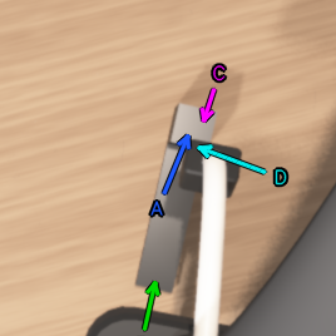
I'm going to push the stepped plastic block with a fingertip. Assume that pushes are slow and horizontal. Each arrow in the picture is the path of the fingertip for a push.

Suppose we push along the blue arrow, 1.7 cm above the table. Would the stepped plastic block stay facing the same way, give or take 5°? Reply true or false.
true
